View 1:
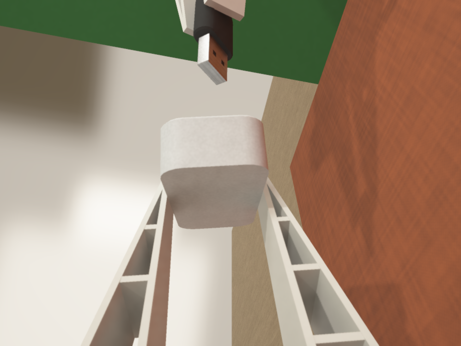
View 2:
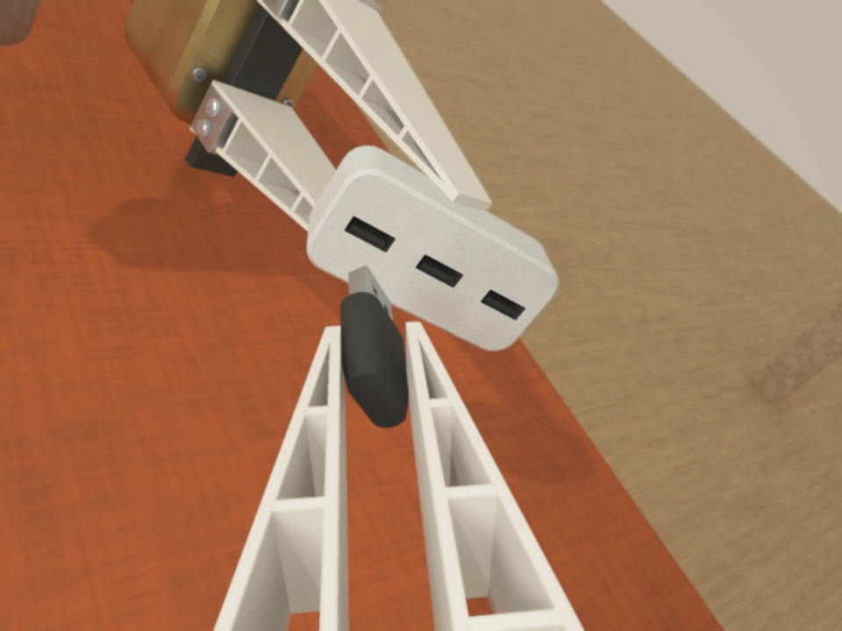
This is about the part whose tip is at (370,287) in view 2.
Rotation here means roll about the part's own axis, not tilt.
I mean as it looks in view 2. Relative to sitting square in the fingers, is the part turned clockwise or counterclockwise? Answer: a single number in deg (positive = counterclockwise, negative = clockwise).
25
